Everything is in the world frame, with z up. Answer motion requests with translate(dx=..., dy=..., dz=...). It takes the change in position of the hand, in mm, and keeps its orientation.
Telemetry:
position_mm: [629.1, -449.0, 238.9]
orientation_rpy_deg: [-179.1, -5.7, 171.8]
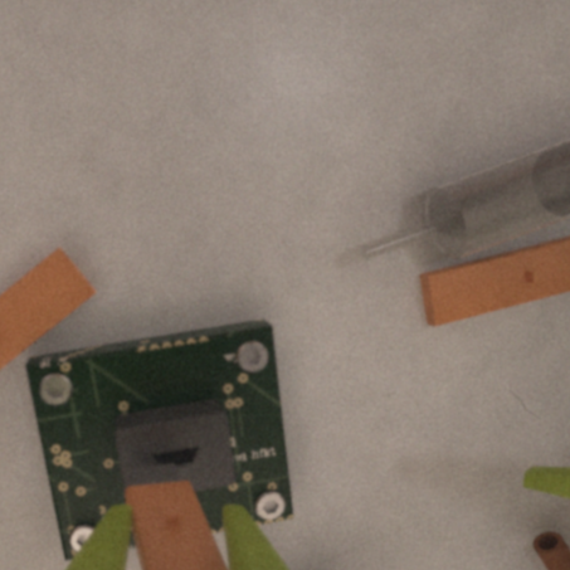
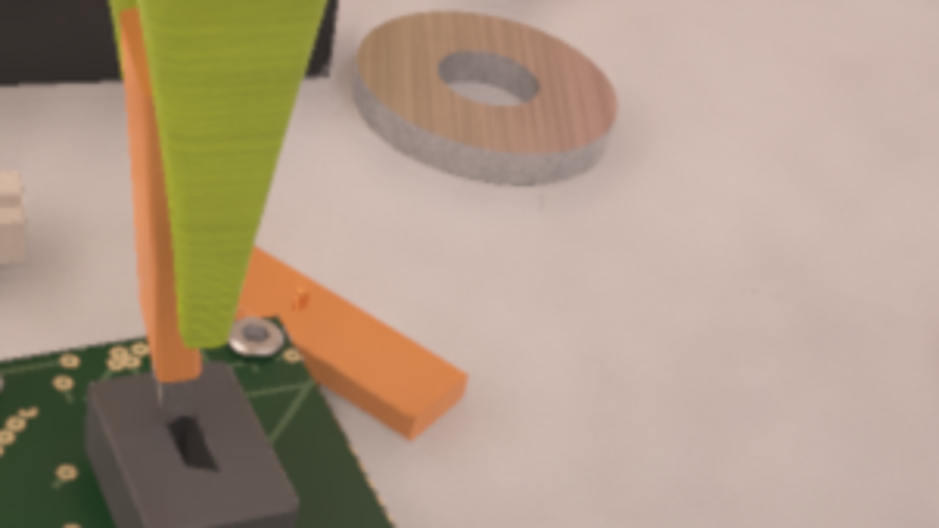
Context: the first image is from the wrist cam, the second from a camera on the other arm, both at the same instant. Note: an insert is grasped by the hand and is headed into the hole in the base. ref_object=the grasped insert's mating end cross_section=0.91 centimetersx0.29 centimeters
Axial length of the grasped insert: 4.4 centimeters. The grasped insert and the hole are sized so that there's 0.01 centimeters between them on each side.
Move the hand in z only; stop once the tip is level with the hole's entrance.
translate(dx=0.0, dy=0.0, dz=-2.8)
